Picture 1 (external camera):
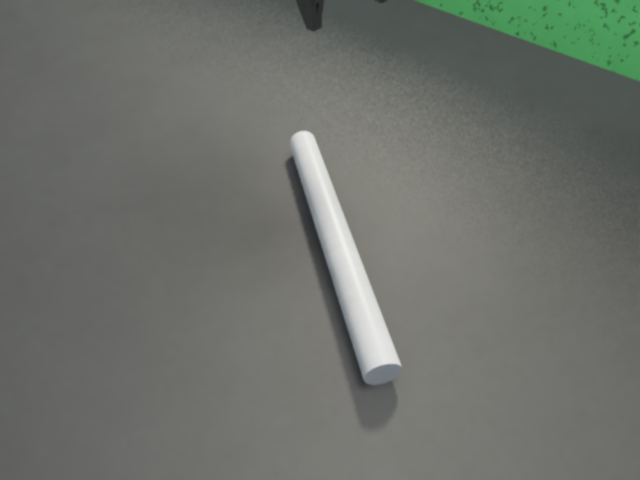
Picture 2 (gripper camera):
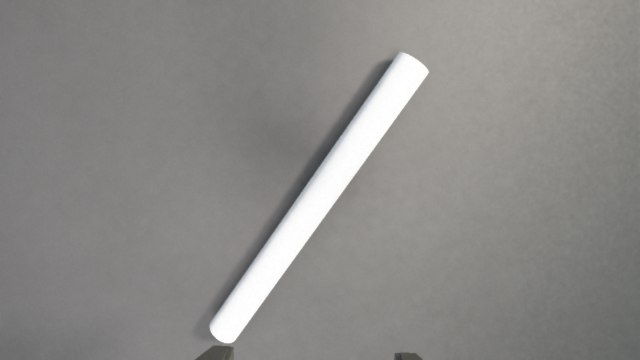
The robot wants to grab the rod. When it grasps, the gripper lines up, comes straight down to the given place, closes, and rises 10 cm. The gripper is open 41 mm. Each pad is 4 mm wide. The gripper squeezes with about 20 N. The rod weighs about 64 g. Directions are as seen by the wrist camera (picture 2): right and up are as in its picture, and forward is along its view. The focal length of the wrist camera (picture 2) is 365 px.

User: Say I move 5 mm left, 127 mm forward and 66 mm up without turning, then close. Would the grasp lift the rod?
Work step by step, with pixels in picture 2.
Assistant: Open fingertips: (275, 144) and (342, 146)
Their height above the table: 12 mm
Way in: a finger hits the rod at (352, 152).
Answer: No
